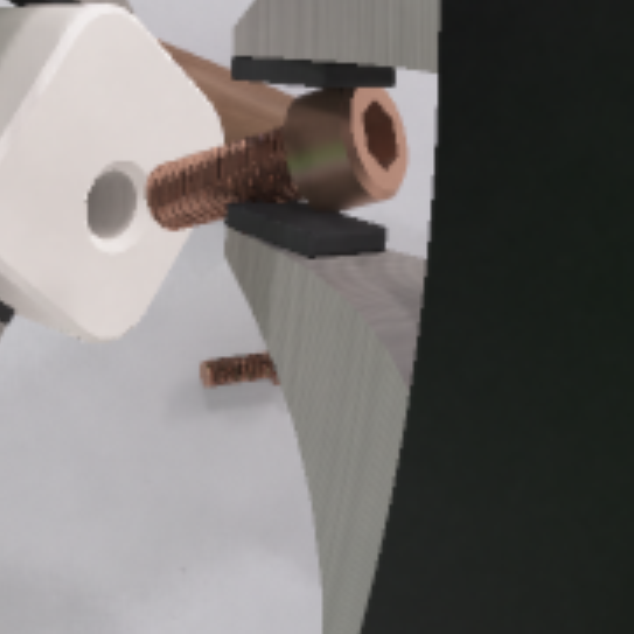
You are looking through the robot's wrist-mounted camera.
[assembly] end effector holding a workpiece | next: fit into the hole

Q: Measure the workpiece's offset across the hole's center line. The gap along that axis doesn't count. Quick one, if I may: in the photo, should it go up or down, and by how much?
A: Down, 2 mm

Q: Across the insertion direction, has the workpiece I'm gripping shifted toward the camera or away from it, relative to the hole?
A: It has shifted toward the camera.

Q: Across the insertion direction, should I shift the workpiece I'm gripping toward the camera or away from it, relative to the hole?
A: I should shift it away from the camera.

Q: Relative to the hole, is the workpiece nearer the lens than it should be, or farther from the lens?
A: Nearer

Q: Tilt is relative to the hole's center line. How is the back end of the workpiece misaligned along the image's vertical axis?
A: Tilted up
